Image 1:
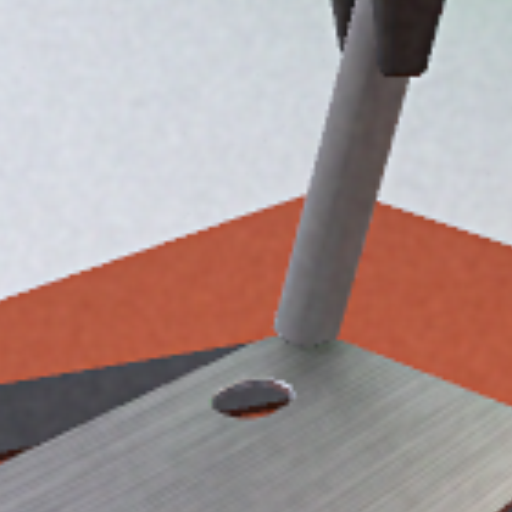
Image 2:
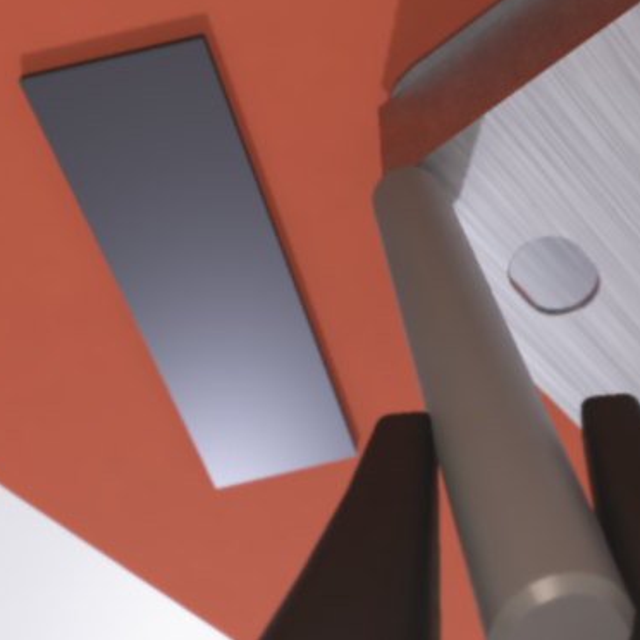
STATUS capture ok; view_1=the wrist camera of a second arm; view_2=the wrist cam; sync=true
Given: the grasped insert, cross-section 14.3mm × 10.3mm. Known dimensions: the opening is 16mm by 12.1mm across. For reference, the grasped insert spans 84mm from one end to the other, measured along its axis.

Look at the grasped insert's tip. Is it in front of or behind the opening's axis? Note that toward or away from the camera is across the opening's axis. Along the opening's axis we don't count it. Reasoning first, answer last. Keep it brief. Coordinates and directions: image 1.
Image 1: leading end at (305, 334), opening at (252, 397)
Image 2: leading end at (413, 208), opening at (555, 277)
Let g be the gap along the axis, d the offset away from image 1's camera, and s the offset to the right in image 1
s ≈ 9.5 mm
In image 1 it looks 12.8 mm out along the axis: 0.88 g + 0.48 d - 0.01 s = 12.8
In image 2 it looks -16.8 mm across the axis (right is positive): -0.87 d + 0.49 s = -16.8
Solving: g = 1.2 mm, d = 24.7 mm
Answer: Behind
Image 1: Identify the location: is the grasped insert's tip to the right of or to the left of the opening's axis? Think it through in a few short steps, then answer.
Leading end at (305, 334), opening at (252, 397)
Gap along the axis ≈ 1.2 mm
Pushed straight in, it lands at (305, 339)
Its miss has a component of 49.9 px to the right
Scale that way ≈ 5.26 px/mm
Offset = 49.9 / 5.26 = 9.5 mm
Answer: Right
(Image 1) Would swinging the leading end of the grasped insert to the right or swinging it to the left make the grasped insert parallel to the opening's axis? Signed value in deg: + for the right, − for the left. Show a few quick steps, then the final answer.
Leading end at (305, 334)
50 mm back along its center line: (367, 98)
If it were straight, that would be at (315, 89)
The difference has a component of 52.4 px to the right
At about 5.46 px/mm, that's 52.4 / 5.46 = 9.6 mm
Its tail end leans asin(9.6 / 50) = 11° that way, so its leading end points to the left
Answer: 11
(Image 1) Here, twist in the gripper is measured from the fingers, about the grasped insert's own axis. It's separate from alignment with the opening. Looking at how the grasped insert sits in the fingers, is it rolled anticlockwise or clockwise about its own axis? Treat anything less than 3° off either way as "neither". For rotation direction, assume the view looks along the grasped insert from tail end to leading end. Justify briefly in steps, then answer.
Across its leading end, its midline runs from (292, 323) to (318, 344)
Square in the fingers, that would run from (299, 323) to (311, 345)
So it's rolled about 23° anticlockwise
Answer: Anticlockwise
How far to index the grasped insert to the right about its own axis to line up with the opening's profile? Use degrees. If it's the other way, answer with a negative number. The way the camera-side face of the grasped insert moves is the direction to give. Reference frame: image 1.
10
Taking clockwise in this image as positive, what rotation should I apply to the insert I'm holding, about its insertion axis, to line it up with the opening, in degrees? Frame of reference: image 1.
-10°
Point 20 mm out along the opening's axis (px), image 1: (255, 297)
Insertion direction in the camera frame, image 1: [-0.02, 0.90, 0.43]
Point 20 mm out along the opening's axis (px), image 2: (580, 363)
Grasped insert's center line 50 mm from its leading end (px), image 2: (480, 395)
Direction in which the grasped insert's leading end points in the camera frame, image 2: [-0.20, -0.34, 0.92]
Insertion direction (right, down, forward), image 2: [-0.12, -0.51, 0.85]
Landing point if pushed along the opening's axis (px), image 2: (412, 204)
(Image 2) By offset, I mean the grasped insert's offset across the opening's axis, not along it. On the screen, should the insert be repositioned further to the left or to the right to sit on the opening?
It should be repositioned further to the right.
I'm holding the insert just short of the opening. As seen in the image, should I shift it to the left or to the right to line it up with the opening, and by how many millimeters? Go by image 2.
To the right, 18.6 mm
